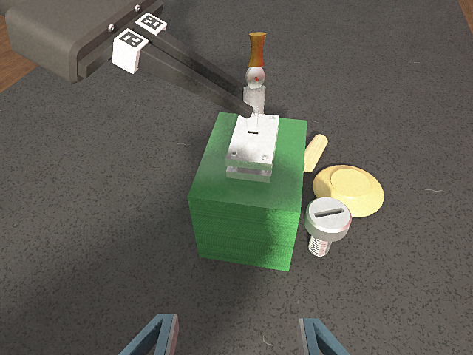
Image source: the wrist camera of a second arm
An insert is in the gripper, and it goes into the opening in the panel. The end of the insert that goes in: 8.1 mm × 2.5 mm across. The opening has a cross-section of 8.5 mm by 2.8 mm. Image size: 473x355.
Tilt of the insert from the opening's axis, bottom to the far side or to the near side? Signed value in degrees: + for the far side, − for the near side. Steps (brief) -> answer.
If it were straight, the insert would be seen about 52° from end-on
It's seen about 54° from end-on
Its tail end leans 54 - 52 = 2° to the far side, so its bottom points to the near side
Final answer: -2

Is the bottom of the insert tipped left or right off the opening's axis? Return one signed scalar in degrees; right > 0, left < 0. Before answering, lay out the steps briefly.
Bottom at [252, 127]
50 mm back along its center line: [255, 68]
If it were straight, that would be at [253, 69]
The difference has a component of 2.3 px right
At about 1.45 px/mm, that's 2.3 / 1.45 = 1.6 mm
Its tail end leans asin(1.6 / 50) = 2° that way, so its bottom points left
Final answer: -2

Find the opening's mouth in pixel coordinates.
[253, 132]

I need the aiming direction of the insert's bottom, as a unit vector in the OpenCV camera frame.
[-0.01, 0.70, 0.71]

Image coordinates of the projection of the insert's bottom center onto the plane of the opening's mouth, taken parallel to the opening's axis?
[252, 133]
